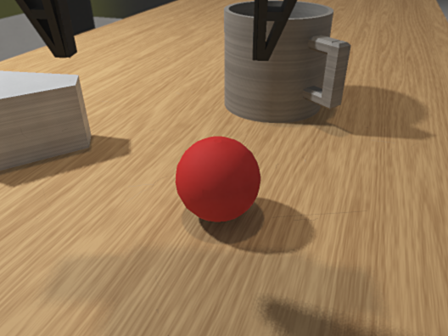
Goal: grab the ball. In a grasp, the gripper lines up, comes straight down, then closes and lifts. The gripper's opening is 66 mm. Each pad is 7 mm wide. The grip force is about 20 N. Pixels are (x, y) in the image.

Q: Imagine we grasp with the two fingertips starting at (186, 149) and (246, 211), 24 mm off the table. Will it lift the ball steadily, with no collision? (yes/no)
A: yes
